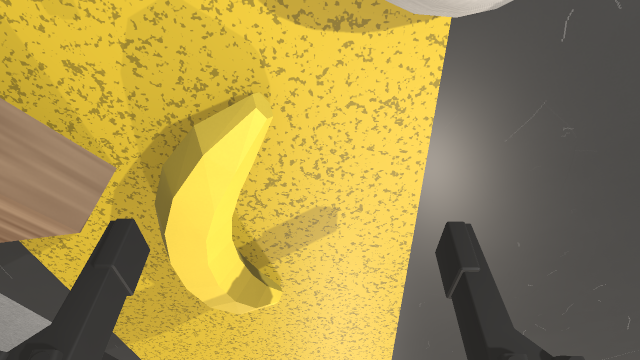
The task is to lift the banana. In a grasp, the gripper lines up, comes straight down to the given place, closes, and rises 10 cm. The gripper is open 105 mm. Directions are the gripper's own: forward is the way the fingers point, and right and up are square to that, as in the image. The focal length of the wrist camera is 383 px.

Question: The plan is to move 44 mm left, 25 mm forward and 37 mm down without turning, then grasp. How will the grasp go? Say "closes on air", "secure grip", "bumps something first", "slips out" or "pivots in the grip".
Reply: secure grip
